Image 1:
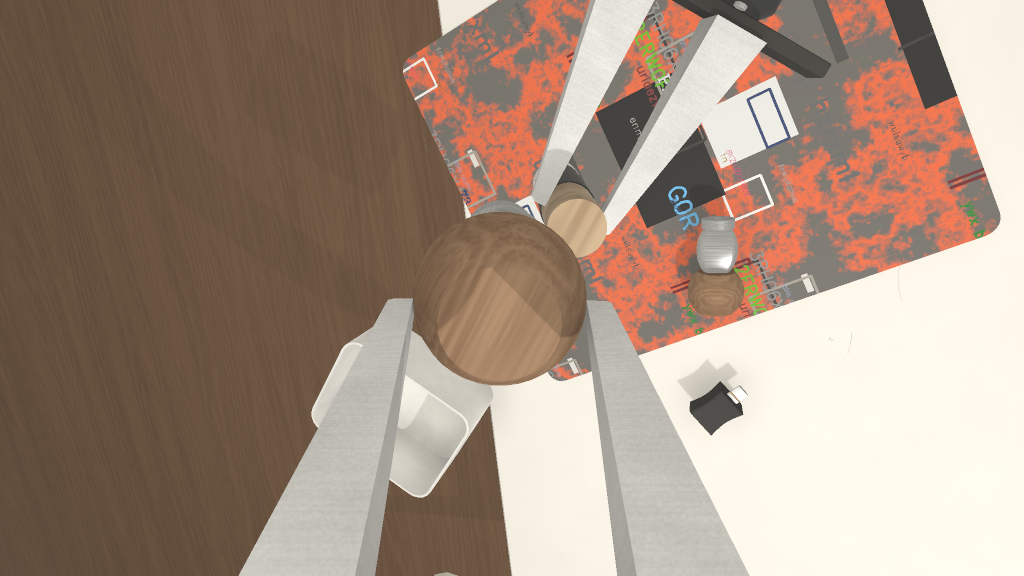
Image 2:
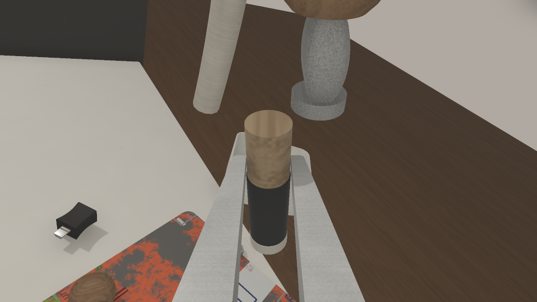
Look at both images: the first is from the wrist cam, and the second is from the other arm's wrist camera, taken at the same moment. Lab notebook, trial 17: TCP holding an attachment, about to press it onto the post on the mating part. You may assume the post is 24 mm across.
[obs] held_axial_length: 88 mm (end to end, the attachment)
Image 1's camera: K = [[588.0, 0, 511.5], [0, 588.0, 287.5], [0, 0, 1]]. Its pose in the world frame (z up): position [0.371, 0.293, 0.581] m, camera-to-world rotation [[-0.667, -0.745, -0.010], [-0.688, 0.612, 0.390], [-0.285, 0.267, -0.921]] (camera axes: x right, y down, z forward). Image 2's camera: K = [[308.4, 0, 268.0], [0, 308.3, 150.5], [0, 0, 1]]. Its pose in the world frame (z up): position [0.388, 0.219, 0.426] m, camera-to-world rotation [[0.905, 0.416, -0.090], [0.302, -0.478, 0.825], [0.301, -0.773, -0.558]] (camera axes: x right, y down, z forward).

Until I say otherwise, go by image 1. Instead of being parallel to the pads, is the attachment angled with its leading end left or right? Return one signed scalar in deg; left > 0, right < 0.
0
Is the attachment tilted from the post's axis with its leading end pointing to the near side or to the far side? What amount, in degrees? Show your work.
If it were straight, the attachment would be seen about 16° from end-on
It's seen about 16° from end-on
Its tail end leans 16 - 16 = 0°
Answer: 0 degrees
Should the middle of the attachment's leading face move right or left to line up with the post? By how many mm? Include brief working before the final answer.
Leading end at (500,235), post at (577,228)
Gap along the axis ≈ 0.2 mm
Pushed straight on, it lands at (500,235)
Its miss has a component of 75.9 px left
Scale that way ≈ 2.52 px/mm
Offset = 75.9 / 2.52 = 30.1 mm
Answer: right, 30.1 mm
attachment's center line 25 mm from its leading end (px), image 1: (500,254)
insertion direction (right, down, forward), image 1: [-0.01, -0.35, 0.94]
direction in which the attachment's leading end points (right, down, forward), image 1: [-0.01, -0.35, 0.94]
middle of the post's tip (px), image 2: (268,122)
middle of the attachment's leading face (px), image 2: (317,105)
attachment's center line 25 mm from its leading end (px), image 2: (322,61)
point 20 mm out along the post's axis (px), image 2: (268,86)
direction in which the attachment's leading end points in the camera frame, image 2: [0.00, 0.77, 0.64]
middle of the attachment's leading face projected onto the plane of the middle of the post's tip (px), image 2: (317,106)
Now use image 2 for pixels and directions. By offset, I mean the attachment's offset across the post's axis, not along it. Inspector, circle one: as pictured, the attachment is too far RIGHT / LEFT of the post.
Right
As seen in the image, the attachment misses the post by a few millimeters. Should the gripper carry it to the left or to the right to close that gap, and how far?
To the left, 24.4 mm
